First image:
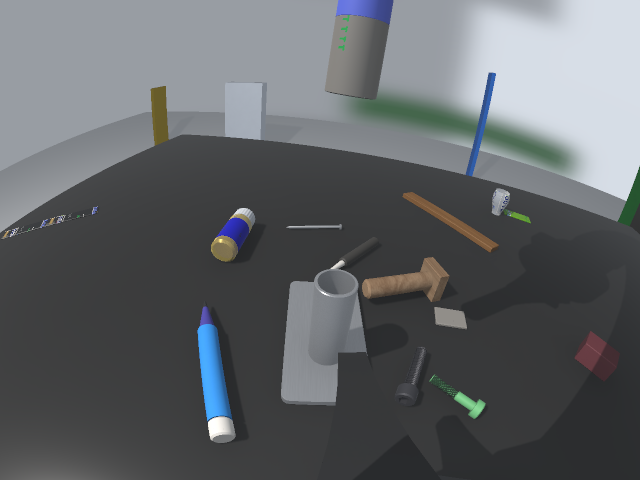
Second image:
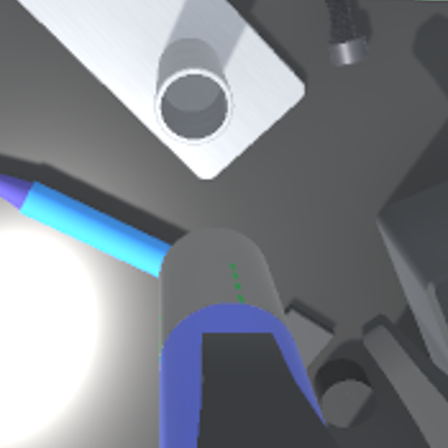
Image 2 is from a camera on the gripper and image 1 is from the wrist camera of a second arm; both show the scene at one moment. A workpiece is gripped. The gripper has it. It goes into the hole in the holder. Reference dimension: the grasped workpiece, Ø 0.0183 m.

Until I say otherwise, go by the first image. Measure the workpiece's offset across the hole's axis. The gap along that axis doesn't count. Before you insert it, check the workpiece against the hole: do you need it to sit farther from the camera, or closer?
Farther
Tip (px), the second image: x=213, y=278
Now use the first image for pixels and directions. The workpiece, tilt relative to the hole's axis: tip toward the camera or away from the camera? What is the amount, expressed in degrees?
Toward, 1.5 degrees
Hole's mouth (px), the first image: x=336, y=281
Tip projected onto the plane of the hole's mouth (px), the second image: x=196, y=133
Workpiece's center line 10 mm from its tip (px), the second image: x=218, y=305
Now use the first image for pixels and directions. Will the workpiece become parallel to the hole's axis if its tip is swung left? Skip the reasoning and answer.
No
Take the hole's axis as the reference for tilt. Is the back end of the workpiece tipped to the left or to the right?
right
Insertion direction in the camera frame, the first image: [-0.09, 0.83, 0.55]
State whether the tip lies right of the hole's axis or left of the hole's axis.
Left
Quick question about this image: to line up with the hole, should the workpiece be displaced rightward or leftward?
It should be displaced rightward.
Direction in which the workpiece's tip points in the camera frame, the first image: [-0.14, 0.84, 0.53]
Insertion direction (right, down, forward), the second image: [0.00, -0.31, 0.95]
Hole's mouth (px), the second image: x=194, y=107
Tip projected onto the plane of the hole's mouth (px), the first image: x=327, y=289
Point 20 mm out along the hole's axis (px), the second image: x=196, y=126
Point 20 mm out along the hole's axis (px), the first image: x=341, y=248
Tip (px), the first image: x=350, y=95
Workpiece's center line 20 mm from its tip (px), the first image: x=359, y=40
